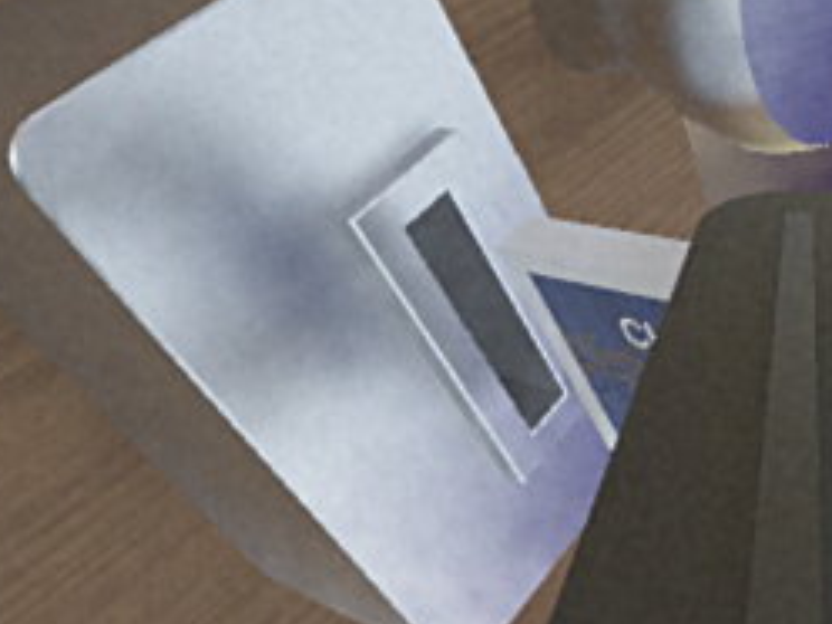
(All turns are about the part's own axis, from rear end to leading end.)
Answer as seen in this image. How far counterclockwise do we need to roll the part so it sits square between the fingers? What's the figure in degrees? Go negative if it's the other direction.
-19
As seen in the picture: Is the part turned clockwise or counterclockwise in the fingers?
Counterclockwise
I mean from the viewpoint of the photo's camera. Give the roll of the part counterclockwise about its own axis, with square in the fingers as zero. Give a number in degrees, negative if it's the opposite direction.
19
